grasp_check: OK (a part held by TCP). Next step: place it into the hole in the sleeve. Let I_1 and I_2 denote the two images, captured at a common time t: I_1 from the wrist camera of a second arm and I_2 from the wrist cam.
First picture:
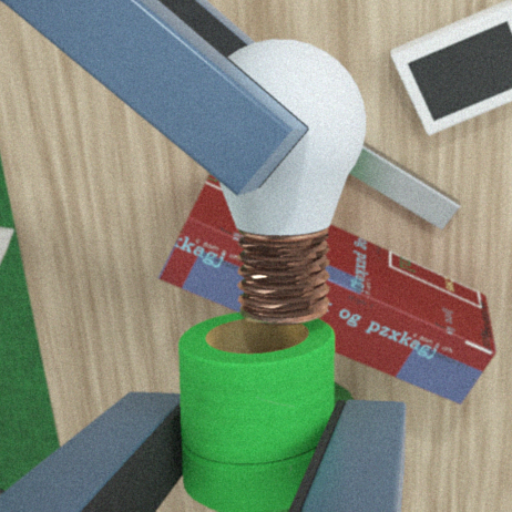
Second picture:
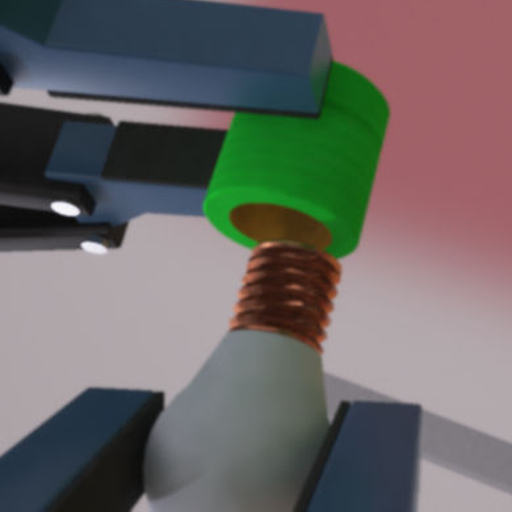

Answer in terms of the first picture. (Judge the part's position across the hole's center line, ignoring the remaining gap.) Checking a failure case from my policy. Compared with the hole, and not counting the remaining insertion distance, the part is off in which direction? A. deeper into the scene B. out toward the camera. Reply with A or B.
A
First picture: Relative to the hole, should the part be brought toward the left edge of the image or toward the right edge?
It should be brought toward the left edge.
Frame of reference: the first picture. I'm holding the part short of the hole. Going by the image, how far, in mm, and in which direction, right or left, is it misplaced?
4.0 mm, right
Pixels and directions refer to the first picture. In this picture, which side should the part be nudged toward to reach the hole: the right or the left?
It should be nudged toward the left.
